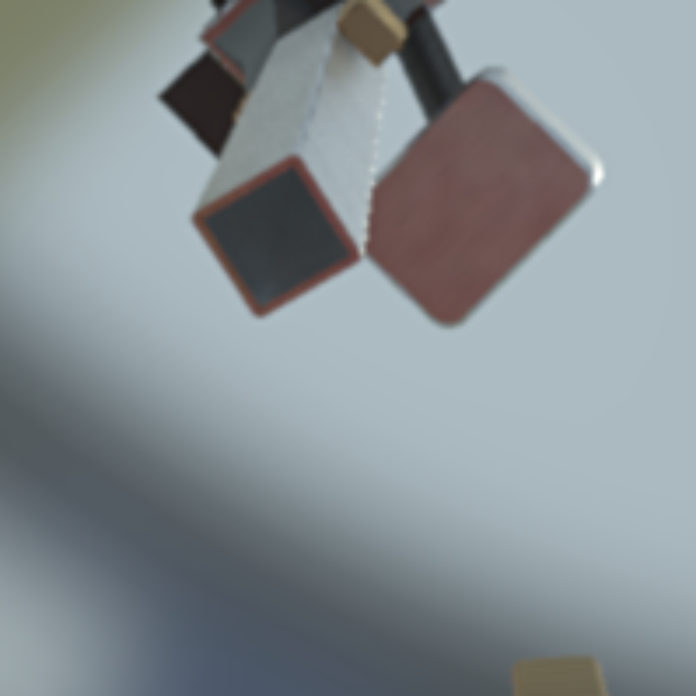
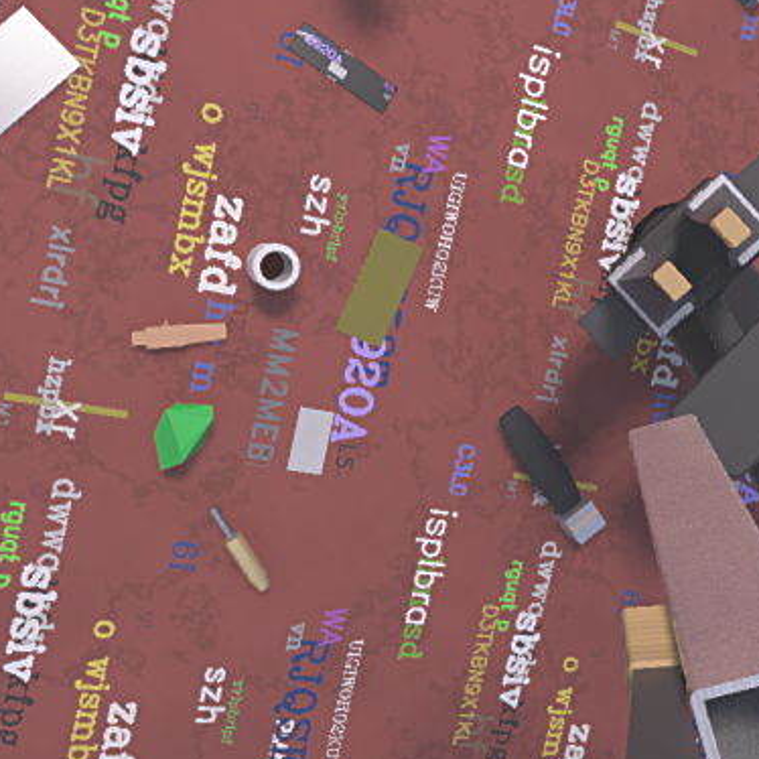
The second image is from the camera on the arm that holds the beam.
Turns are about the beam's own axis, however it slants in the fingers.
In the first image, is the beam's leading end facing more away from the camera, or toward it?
toward

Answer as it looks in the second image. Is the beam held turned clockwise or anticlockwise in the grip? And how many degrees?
anticlockwise, 12°

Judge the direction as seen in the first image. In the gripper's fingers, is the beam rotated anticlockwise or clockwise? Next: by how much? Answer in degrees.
clockwise, 12°
